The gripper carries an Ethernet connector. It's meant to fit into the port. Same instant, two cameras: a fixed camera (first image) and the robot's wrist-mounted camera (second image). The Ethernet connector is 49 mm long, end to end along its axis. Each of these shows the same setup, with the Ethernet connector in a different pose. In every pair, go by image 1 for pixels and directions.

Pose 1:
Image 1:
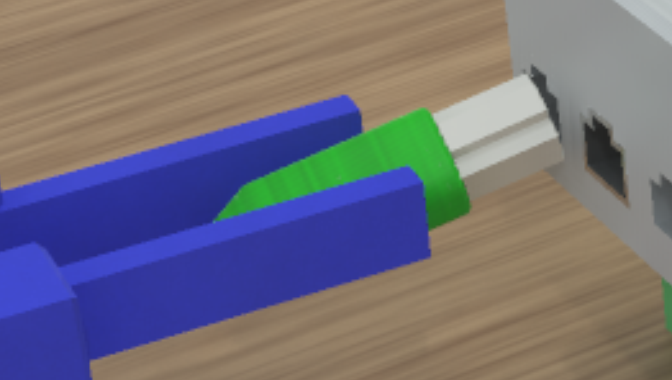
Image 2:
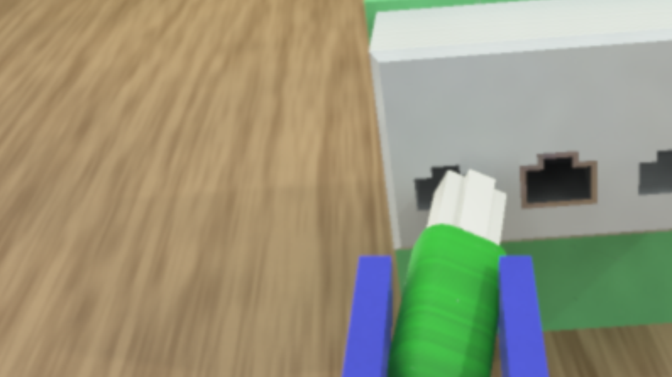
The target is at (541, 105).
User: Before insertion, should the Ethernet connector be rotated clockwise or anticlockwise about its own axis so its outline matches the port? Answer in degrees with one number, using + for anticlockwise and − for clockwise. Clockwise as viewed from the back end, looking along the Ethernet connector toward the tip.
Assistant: 28.5

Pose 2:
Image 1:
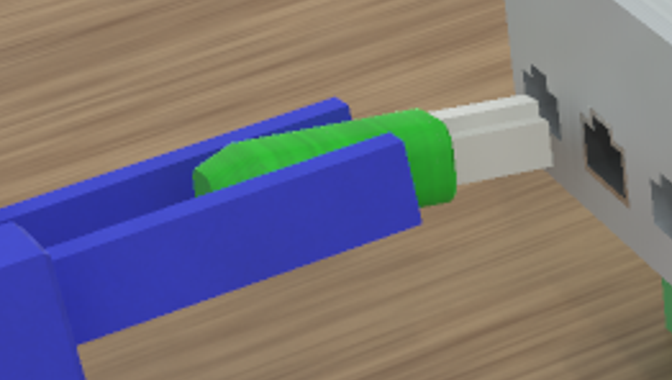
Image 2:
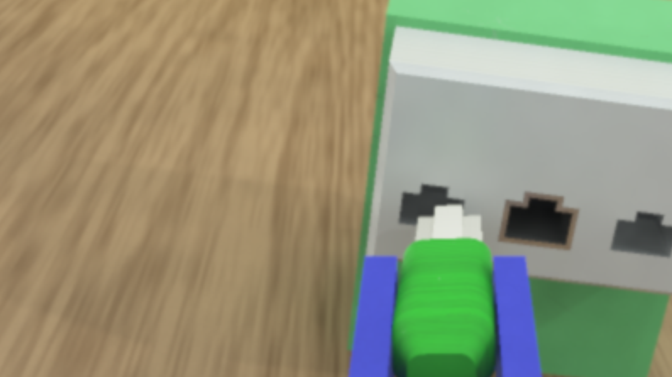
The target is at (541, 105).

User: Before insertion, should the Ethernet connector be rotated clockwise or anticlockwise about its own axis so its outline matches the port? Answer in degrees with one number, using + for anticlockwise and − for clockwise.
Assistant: -10.8

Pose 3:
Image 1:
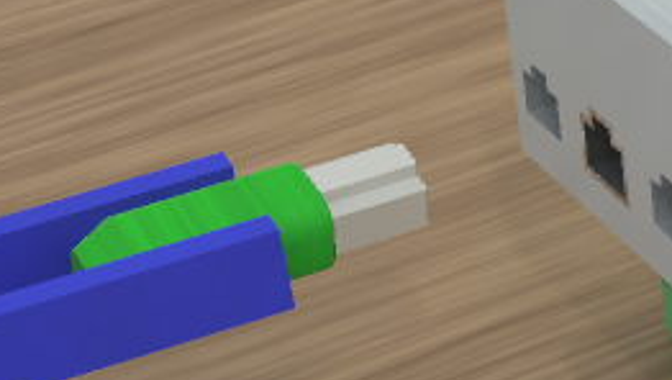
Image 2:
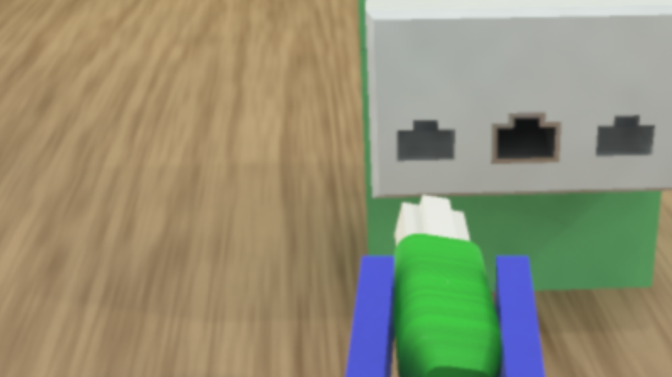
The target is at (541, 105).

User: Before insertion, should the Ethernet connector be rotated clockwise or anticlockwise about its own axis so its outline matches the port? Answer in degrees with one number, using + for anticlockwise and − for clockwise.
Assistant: 13.2

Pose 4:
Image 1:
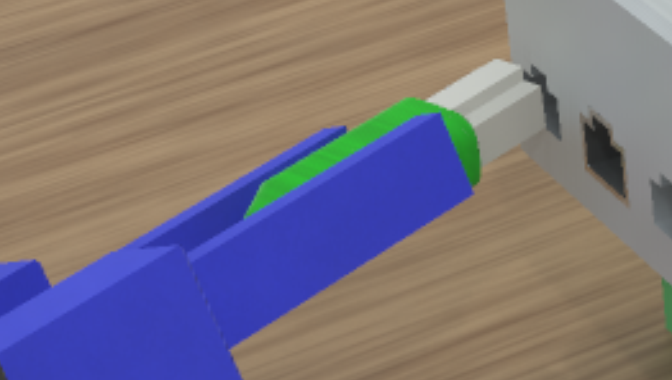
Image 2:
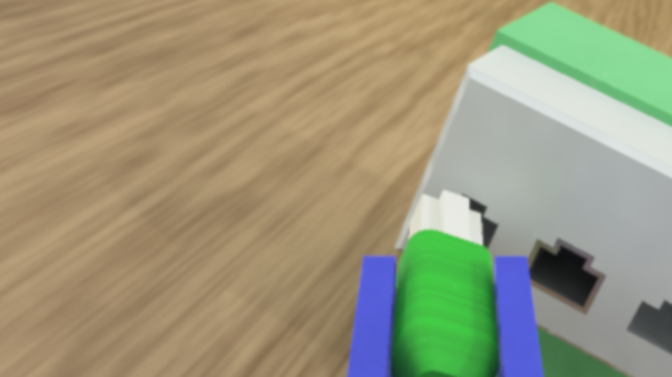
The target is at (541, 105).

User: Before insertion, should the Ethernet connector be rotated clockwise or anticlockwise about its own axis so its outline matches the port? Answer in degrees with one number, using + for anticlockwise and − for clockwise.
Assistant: 1.3

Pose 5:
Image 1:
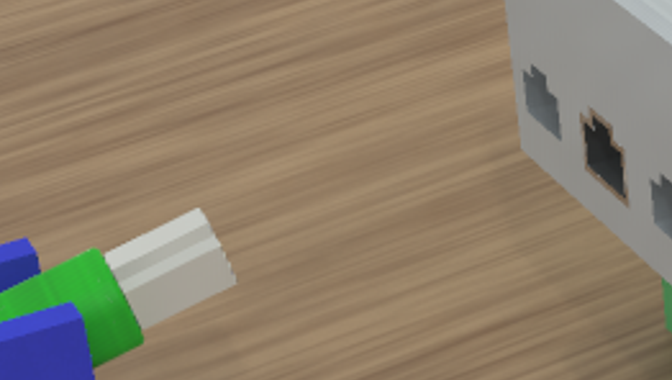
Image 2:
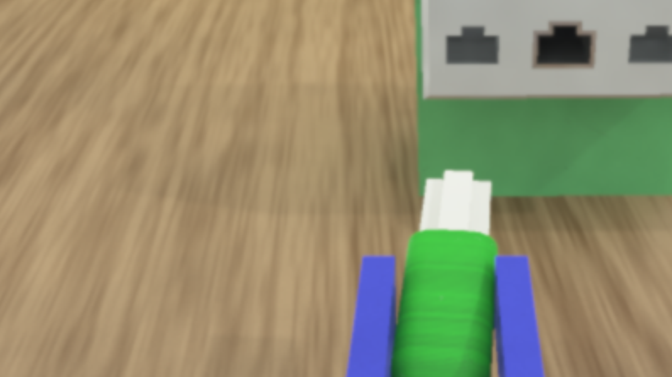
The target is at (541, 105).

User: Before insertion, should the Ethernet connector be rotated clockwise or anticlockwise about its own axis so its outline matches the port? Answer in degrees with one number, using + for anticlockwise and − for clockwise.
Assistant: 0.4
